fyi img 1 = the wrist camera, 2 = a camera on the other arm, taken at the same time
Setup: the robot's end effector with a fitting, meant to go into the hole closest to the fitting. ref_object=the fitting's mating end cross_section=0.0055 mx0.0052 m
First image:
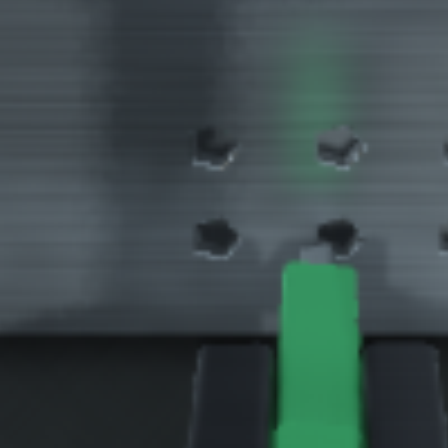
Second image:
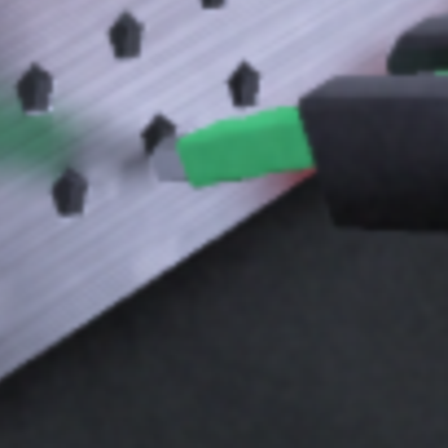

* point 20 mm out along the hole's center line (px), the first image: (341, 337)

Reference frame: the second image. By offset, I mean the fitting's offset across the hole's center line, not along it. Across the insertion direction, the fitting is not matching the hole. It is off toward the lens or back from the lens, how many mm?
Toward the lens, 1 mm.

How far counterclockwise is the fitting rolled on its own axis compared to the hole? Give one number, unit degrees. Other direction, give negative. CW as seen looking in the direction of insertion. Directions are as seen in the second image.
-5

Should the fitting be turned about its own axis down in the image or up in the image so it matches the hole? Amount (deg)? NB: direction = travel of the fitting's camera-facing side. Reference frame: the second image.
5° down
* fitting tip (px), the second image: (167, 162)
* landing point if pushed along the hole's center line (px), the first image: (318, 251)

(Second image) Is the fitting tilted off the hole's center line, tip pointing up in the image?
no

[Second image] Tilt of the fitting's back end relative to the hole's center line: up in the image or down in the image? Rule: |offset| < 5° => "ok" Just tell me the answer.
up
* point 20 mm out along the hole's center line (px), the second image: (293, 141)
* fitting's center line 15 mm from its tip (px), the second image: (258, 144)
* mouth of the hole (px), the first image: (338, 238)
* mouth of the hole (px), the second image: (160, 139)
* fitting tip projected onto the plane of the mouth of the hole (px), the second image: (151, 162)
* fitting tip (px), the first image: (318, 263)
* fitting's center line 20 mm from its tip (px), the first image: (318, 338)

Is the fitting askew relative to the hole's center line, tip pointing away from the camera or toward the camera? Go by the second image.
away

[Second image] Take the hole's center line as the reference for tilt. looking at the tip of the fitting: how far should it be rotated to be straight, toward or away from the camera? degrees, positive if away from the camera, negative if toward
-4°
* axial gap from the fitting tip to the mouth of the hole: 3 mm

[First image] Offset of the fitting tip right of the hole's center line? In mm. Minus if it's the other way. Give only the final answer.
-2

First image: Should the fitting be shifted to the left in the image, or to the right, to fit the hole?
It should be shifted to the right.
